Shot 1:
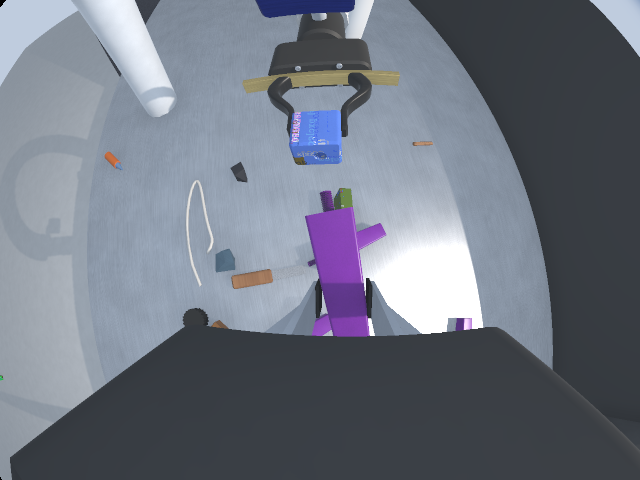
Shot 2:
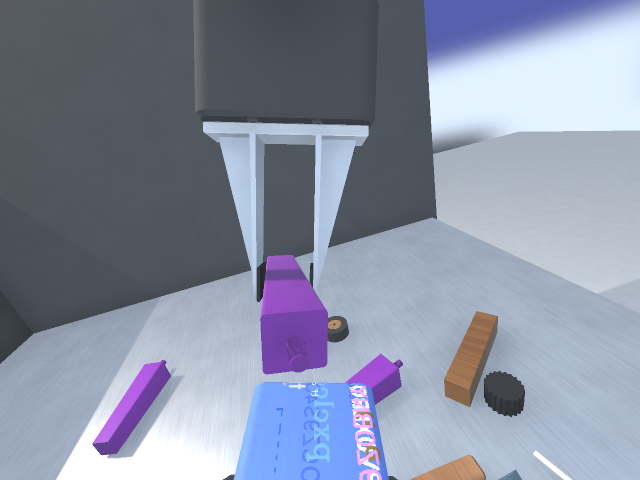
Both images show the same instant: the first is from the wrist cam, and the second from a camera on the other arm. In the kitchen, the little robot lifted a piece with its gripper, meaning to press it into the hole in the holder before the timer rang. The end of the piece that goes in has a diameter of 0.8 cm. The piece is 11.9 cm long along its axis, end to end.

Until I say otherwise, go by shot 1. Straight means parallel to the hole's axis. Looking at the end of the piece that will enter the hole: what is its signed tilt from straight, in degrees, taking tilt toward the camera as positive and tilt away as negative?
11°
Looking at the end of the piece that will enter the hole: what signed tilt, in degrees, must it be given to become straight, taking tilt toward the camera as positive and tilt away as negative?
-11°
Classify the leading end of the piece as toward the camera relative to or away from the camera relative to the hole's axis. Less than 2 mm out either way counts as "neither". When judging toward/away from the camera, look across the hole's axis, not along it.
away
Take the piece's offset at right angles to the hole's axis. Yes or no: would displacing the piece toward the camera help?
Yes
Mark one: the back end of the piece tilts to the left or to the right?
right
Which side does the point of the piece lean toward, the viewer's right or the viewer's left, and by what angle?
The viewer's left, 12°
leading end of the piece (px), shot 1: [325, 192]
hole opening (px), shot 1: [320, 156]
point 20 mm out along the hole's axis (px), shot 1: [319, 182]
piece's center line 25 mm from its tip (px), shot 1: [332, 229]
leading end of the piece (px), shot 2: [299, 364]
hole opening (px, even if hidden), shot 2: [305, 412]
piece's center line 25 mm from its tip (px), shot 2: [293, 330]
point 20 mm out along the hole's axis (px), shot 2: [307, 360]
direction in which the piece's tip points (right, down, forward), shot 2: [0.19, 0.23, -0.96]
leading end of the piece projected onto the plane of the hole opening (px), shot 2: [295, 425]
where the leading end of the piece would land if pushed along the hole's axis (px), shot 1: [325, 161]
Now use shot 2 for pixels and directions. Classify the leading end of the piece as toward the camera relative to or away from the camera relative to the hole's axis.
away
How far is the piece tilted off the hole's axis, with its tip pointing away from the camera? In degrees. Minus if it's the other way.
-12
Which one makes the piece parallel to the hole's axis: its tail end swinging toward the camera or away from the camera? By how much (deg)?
12° toward
